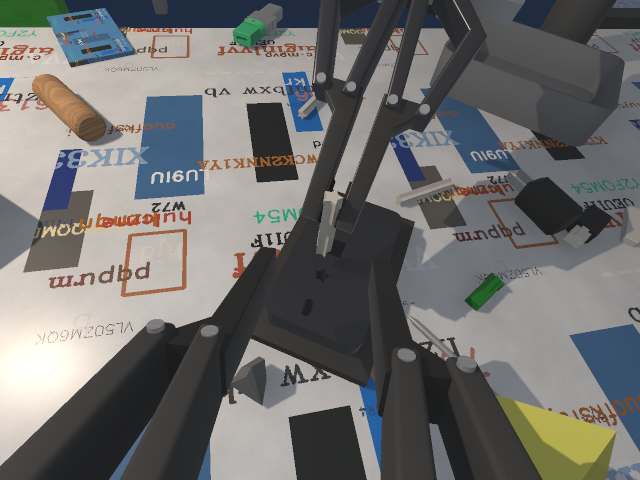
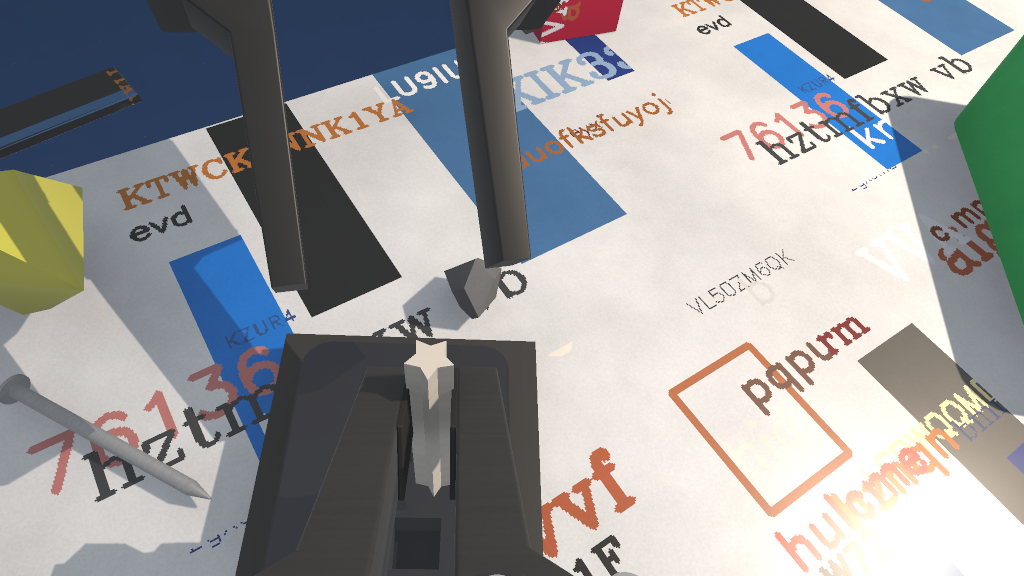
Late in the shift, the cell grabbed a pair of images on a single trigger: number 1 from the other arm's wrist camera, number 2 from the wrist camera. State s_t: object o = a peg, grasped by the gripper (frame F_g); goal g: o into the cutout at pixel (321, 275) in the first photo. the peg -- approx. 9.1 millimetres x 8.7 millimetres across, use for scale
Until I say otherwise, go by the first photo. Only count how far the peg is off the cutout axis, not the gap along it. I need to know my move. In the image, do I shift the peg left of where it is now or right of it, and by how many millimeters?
Right of it, 2 mm

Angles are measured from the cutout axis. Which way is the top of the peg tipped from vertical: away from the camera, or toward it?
toward

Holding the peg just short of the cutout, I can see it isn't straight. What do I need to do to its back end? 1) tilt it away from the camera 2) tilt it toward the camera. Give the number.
1

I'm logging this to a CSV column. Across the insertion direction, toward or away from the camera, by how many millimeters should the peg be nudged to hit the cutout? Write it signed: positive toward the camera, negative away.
10

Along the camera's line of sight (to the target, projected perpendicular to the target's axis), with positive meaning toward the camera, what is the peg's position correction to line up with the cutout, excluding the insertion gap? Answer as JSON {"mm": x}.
{"mm": 10}

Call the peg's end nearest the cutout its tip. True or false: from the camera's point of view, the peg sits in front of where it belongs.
False
